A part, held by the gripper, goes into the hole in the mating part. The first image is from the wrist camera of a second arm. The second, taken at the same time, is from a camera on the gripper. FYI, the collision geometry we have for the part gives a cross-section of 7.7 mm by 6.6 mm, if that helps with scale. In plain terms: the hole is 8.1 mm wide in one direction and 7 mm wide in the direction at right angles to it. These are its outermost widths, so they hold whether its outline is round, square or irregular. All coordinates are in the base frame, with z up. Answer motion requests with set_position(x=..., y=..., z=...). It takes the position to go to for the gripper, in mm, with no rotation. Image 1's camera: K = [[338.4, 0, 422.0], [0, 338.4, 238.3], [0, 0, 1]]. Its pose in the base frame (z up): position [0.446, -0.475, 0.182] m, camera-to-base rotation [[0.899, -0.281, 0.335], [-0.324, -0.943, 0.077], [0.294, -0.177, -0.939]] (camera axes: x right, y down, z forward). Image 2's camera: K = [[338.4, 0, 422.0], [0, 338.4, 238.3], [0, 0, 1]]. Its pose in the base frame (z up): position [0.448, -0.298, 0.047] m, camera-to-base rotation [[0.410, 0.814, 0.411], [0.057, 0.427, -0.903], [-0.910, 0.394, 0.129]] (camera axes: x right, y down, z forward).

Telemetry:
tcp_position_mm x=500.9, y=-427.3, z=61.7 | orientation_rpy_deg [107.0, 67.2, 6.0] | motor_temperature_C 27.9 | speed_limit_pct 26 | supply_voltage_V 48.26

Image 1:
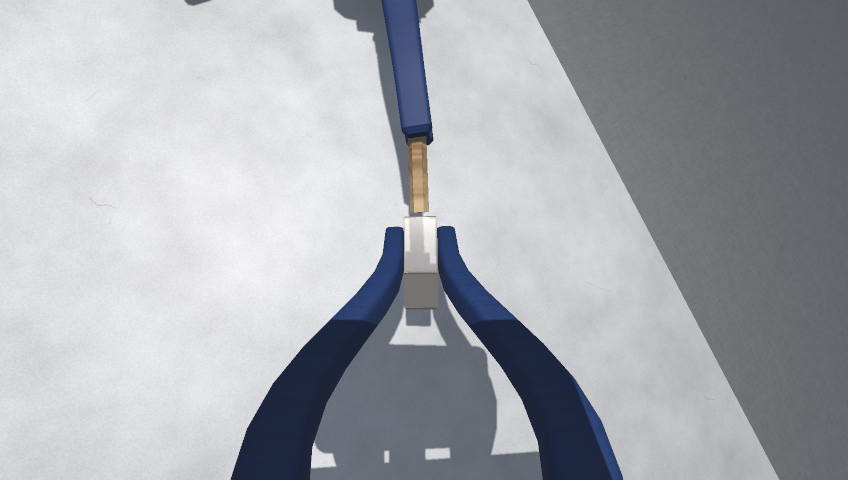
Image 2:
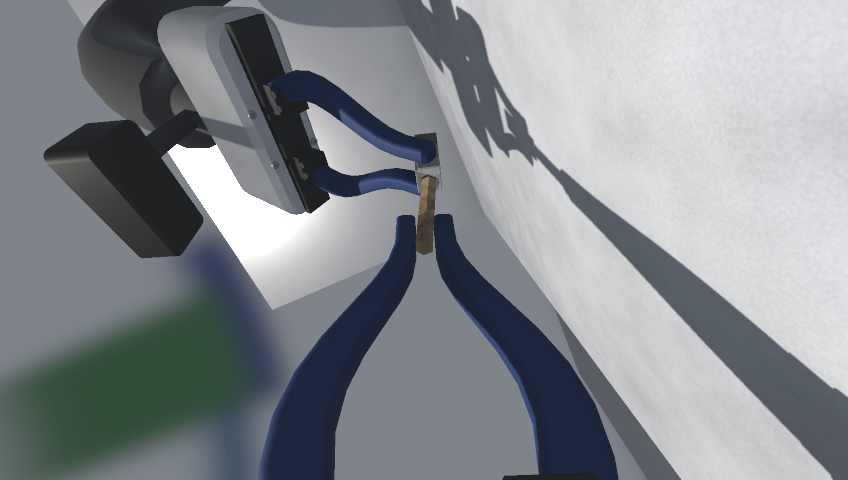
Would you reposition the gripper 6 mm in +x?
set_position(x=506.9, y=-427.3, z=61.7)
